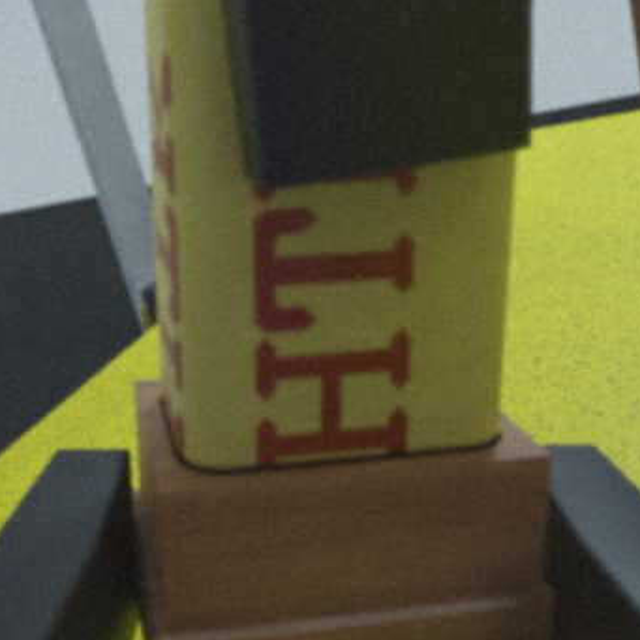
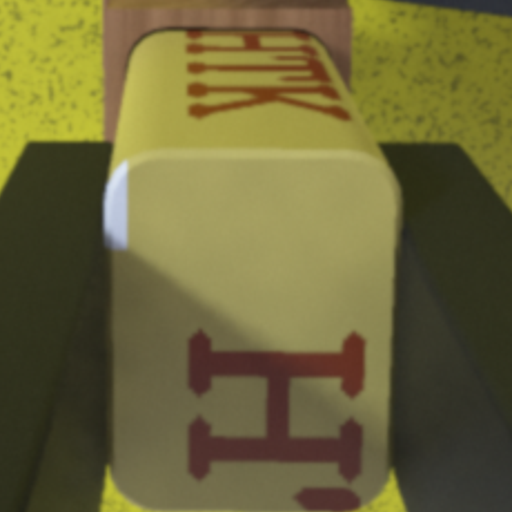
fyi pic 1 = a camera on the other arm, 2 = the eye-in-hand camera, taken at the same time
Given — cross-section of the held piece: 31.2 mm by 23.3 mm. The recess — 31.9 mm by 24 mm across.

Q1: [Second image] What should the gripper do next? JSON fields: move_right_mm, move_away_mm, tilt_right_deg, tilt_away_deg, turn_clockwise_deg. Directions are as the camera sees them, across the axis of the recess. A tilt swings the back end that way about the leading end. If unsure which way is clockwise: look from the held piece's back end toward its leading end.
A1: {"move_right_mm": 0.0, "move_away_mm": 0.0, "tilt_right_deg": 0, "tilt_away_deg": 0, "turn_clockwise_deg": 0}
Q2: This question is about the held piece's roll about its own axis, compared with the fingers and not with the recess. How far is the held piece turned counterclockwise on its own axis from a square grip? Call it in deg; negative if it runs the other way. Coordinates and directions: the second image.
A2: 0
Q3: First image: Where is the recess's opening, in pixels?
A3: (321, 414)
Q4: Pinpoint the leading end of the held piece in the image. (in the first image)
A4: (321, 412)
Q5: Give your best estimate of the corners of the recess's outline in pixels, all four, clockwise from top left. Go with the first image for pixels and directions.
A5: (154, 385), (428, 363), (519, 447), (180, 480)
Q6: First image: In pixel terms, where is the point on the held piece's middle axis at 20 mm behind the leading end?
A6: (322, 219)
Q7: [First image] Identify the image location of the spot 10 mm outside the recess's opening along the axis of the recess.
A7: (321, 320)
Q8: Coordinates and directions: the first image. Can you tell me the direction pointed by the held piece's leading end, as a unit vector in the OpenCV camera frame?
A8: [0.02, 0.95, 0.31]
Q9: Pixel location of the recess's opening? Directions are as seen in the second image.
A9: (228, 160)
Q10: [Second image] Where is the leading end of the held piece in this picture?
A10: (228, 161)
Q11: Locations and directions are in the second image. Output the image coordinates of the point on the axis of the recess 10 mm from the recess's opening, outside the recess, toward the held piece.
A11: (232, 189)
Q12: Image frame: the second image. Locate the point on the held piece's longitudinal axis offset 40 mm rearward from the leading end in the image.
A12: (247, 310)
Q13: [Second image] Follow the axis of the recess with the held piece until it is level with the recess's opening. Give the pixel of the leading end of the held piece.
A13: (228, 160)
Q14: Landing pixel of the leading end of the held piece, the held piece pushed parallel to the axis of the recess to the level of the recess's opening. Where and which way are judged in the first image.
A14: (321, 414)
